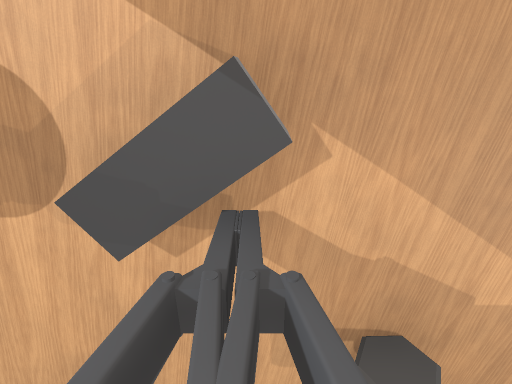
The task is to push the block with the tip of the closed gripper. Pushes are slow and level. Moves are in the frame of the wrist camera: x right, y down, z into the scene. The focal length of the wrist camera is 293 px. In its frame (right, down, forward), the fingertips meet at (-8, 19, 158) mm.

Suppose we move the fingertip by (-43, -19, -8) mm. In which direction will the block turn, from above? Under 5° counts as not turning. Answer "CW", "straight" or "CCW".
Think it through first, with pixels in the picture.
The push goes from (240, 227) to (156, 192).
In the picture, it goes mostly left.
The center of mass is at (175, 164).
The push's line passes below the center of mass.
Pushing left, below the center of mass, turns it clockwise.
Answer: CW

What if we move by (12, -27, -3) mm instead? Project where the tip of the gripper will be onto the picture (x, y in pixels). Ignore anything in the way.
(262, 176)

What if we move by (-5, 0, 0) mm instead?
(230, 227)
